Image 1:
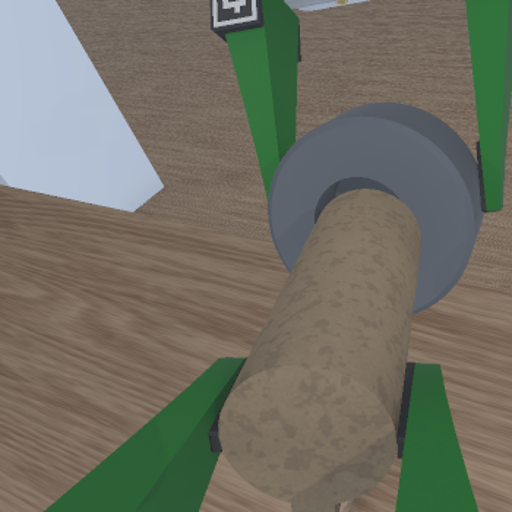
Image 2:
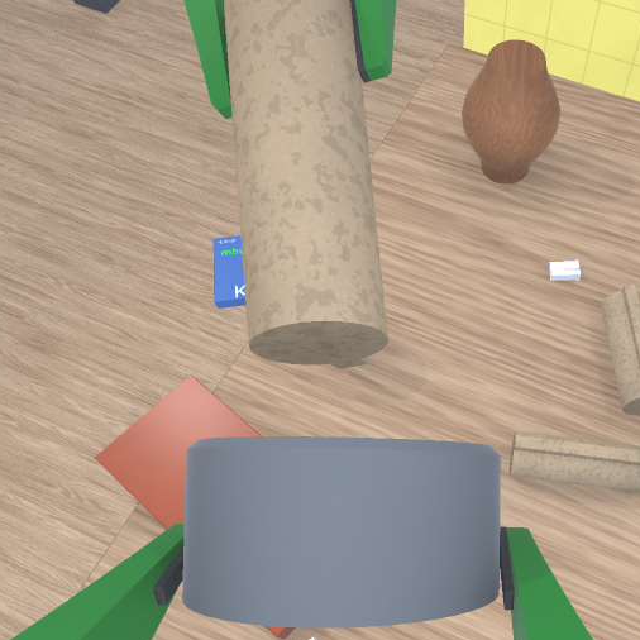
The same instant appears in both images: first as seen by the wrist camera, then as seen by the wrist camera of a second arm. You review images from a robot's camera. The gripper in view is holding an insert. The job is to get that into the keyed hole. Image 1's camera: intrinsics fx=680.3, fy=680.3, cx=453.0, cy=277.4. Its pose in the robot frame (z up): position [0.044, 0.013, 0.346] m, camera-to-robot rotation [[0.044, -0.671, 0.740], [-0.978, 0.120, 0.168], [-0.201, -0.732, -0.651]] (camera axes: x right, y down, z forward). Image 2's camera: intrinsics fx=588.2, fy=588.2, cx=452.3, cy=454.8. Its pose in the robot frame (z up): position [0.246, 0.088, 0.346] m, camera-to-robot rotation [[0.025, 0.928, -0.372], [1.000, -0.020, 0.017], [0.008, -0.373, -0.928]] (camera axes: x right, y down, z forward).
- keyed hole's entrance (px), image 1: x=361, y=224
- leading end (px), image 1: x=368, y=239
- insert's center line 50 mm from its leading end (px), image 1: x=337, y=341
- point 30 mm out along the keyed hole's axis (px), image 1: x=329, y=261
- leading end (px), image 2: x=320, y=345
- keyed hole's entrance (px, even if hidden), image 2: x=358, y=445
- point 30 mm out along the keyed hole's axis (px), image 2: x=361, y=300
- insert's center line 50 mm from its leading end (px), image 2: x=300, y=119
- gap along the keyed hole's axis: 20.2 mm
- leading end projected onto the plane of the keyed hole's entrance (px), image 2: x=318, y=444
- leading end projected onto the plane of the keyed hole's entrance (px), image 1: x=386, y=216
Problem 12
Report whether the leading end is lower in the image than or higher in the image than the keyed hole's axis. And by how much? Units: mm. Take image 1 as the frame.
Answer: higher, 2.8 mm
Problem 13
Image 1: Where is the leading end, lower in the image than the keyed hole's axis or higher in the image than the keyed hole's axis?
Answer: higher
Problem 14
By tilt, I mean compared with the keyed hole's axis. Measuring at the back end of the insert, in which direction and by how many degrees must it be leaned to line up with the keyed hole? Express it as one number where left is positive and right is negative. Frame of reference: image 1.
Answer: +7.8°
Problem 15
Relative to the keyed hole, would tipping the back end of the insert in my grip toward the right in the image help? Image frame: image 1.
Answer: No
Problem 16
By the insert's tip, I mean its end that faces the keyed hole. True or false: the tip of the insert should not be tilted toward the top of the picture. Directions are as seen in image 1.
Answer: True
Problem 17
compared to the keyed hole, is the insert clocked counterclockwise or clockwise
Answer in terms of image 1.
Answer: clockwise
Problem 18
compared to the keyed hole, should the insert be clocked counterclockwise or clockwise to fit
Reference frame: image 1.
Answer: counterclockwise
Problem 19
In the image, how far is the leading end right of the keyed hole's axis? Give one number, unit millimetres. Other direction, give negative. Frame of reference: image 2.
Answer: -8.1
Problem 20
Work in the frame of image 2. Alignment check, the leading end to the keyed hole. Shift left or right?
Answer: right
